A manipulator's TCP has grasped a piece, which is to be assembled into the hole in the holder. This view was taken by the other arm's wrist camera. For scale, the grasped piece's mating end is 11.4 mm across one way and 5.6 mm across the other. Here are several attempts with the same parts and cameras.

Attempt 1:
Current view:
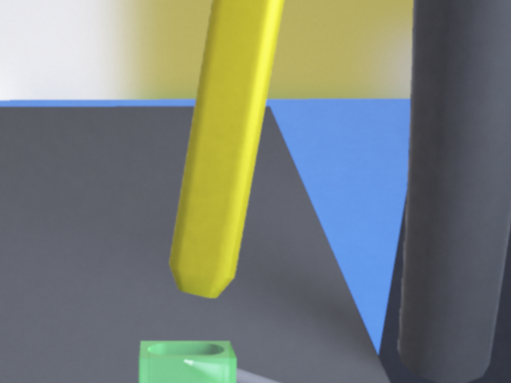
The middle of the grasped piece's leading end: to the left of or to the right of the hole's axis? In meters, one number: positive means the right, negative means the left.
0.0018
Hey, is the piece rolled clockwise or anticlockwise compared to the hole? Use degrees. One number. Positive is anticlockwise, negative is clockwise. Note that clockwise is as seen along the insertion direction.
-20
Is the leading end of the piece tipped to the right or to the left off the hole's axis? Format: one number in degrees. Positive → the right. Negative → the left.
-9
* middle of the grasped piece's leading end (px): (197, 292)
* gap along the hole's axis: 0.0087 m

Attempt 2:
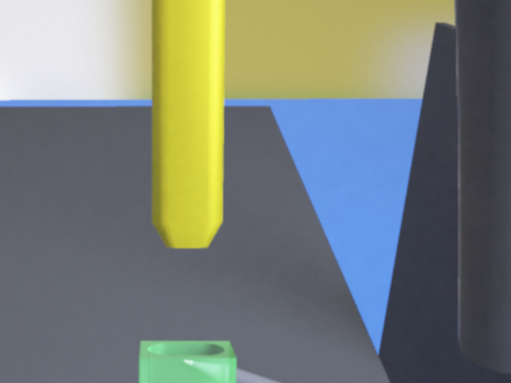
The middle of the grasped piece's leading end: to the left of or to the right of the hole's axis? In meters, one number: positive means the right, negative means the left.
0.0000
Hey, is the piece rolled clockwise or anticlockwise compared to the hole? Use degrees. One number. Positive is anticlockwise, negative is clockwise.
0
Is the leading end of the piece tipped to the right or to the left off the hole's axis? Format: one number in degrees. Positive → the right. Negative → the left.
0
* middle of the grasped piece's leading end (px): (187, 246)
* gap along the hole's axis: 0.0171 m

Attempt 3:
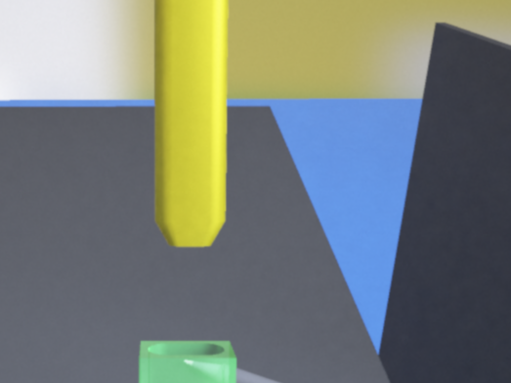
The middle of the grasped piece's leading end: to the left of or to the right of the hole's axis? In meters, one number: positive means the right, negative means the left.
0.0005
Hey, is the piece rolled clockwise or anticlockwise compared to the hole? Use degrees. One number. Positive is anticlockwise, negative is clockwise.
0
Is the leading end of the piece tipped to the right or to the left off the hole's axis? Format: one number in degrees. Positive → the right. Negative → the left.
0
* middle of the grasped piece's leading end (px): (189, 245)
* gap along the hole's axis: 0.0173 m

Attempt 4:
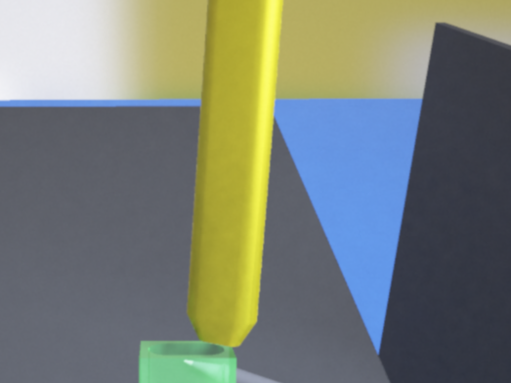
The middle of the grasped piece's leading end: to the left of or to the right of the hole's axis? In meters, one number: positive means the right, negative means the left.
0.0053
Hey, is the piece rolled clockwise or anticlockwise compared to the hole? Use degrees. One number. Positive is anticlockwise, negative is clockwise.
-26
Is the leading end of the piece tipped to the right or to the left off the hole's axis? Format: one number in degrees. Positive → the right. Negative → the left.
-3
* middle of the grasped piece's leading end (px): (219, 341)
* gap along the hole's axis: 0.0023 m

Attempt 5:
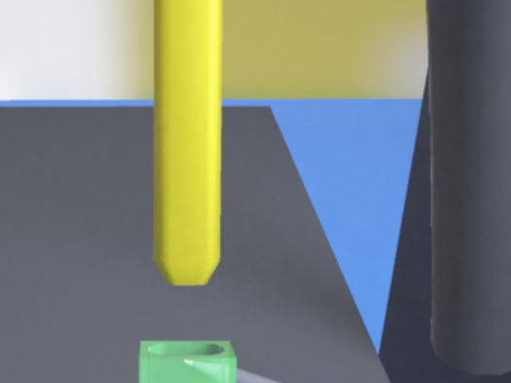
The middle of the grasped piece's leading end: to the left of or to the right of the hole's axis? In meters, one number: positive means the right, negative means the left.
0.0000
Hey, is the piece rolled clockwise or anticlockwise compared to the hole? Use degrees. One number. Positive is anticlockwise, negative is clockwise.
2
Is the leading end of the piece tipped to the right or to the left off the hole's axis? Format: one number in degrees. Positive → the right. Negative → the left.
0
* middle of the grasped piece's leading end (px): (186, 283)
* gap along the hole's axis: 0.0098 m
